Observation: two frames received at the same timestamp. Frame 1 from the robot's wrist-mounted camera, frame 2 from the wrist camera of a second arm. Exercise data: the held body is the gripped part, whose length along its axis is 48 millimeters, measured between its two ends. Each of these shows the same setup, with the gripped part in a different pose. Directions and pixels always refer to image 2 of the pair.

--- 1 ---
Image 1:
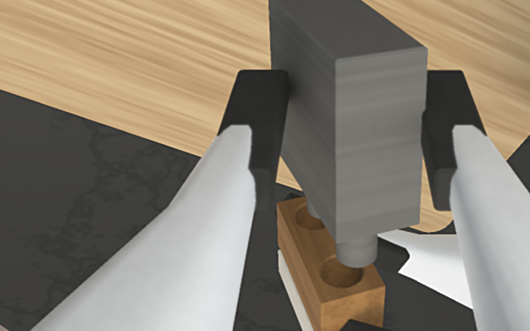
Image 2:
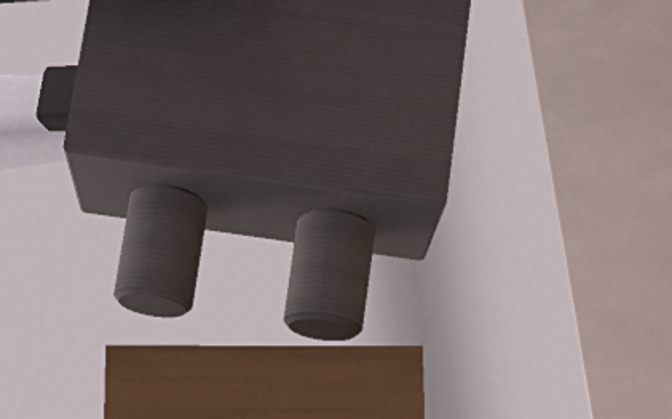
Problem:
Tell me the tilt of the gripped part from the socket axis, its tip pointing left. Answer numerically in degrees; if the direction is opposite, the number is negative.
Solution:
8
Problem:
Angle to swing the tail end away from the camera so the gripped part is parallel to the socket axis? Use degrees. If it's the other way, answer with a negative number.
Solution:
2
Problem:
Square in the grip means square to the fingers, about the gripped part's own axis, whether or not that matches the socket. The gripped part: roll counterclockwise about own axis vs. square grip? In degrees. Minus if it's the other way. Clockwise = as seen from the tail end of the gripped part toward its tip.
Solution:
22
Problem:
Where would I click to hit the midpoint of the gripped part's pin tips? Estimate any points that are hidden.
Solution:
(237, 318)
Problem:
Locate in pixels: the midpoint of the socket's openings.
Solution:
(263, 365)
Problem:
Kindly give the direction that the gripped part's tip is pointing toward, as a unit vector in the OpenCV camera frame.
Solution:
[-0.13, 0.97, -0.19]

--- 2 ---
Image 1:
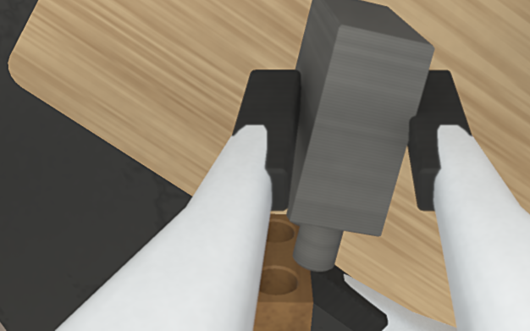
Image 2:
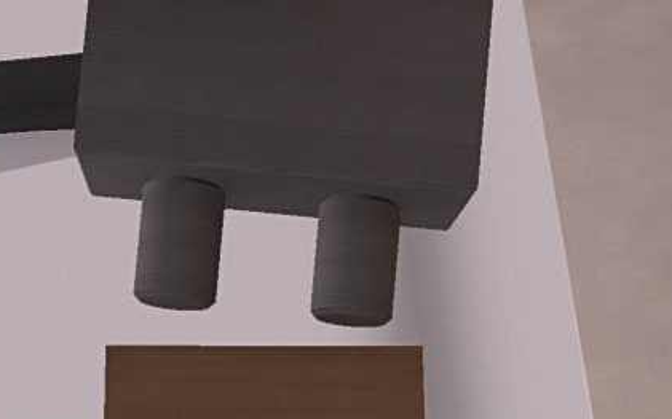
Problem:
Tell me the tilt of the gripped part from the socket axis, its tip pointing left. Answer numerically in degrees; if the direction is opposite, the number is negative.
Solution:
5
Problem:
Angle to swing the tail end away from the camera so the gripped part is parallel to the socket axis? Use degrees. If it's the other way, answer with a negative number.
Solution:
9
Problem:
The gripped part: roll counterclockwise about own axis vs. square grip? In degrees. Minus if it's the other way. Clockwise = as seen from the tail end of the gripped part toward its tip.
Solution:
8
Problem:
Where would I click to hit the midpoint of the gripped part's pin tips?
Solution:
(262, 312)
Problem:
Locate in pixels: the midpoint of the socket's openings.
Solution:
(263, 365)
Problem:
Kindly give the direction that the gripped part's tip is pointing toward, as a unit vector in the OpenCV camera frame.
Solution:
[-0.09, 0.99, -0.06]

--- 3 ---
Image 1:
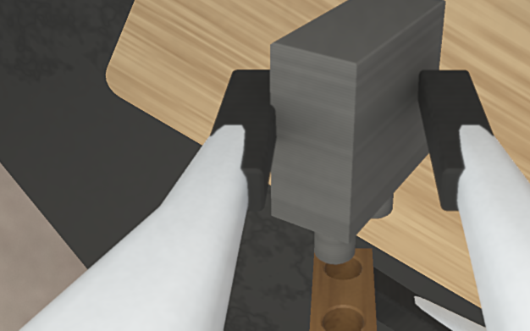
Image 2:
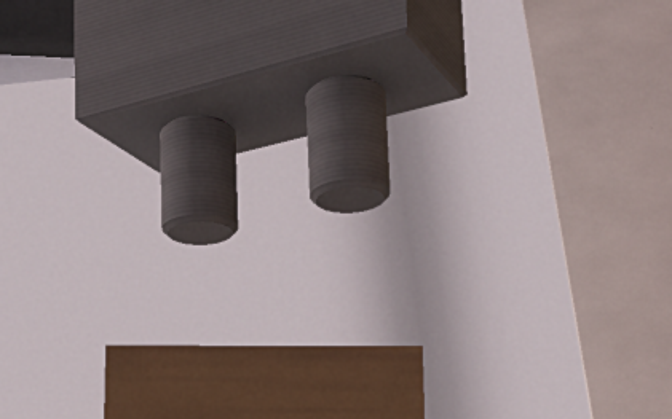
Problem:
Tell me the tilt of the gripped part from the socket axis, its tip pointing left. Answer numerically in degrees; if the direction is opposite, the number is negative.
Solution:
-2
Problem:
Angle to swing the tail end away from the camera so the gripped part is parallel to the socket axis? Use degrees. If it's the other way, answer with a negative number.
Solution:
2
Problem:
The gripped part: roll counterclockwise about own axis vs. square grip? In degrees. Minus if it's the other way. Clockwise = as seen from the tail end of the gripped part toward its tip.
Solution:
-29
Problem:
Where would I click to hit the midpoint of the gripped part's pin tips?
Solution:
(273, 217)
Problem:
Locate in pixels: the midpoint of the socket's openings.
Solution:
(263, 365)
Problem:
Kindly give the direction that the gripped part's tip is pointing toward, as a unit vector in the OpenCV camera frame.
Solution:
[0.03, 0.98, -0.19]

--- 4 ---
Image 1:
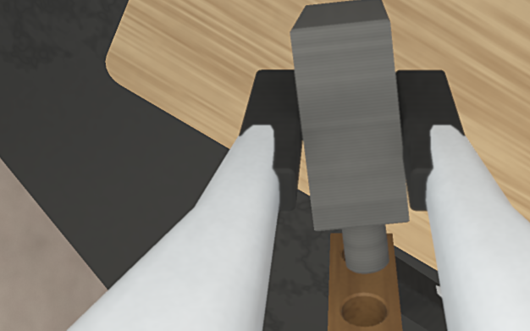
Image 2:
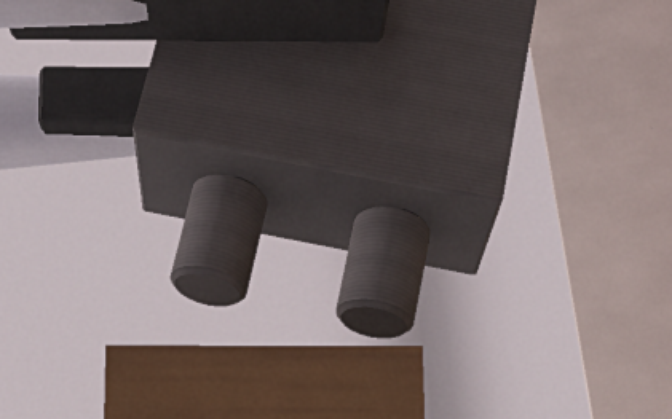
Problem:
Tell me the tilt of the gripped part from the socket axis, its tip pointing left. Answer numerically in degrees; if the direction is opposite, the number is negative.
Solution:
12
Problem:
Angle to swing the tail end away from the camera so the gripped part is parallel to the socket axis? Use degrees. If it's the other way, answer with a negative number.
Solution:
-7
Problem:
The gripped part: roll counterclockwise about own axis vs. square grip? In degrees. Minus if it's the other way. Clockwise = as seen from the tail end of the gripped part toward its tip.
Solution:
-1
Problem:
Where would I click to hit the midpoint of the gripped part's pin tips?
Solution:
(290, 306)
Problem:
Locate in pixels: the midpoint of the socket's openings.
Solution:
(263, 365)
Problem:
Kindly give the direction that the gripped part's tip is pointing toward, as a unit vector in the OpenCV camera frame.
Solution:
[-0.20, 0.93, -0.32]
